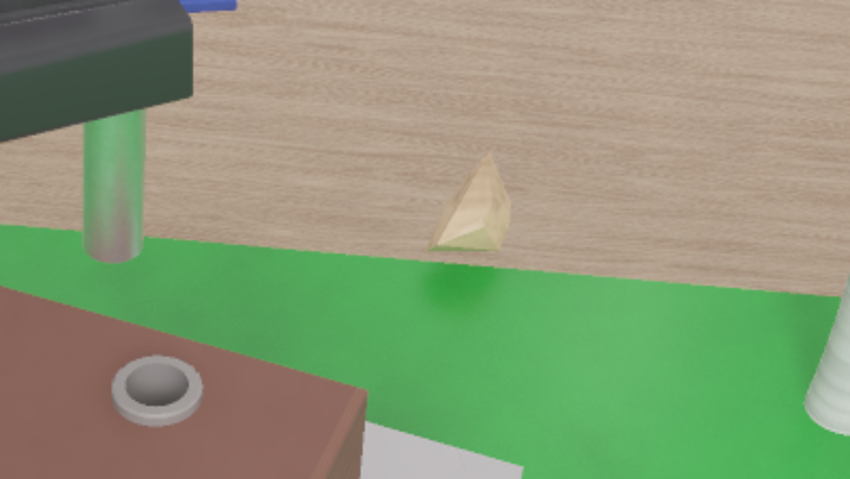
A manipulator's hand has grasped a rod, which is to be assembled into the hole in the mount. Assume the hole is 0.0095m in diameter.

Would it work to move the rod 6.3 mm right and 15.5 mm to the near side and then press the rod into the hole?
Yes. It's already straight, so go ahead.
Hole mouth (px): (157, 384)
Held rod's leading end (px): (113, 244)
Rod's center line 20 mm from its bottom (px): (114, 135)
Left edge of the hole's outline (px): (125, 385)
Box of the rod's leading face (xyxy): [82, 226, 143, 263]
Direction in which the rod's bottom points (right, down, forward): [-0.08, 0.82, 0.57]
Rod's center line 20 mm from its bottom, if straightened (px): (110, 135)
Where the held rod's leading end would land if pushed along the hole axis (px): (114, 317)
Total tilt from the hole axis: 2 deg
